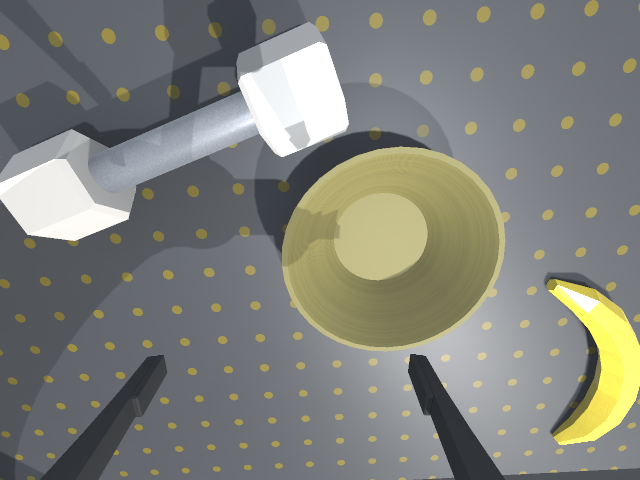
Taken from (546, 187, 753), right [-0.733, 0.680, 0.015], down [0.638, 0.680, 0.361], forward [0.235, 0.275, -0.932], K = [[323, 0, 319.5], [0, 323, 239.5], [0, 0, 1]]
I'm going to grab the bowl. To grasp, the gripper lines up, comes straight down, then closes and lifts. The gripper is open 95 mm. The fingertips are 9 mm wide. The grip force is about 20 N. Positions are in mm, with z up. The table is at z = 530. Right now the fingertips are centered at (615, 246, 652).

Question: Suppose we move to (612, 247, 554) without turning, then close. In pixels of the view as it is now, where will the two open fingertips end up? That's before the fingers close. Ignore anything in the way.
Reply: (233, 256) and (374, 256)

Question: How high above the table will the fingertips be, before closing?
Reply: 24 mm

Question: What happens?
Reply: It swings in the fingers, since they grip too far from its center of mass.

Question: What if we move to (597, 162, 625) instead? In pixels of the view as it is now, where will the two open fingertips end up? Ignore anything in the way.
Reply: (48, 160) and (296, 161)

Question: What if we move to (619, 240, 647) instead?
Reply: (153, 350) and (388, 350)

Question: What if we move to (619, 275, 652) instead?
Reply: (216, 406) and (442, 405)

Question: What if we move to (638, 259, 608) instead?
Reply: (193, 341) and (368, 341)
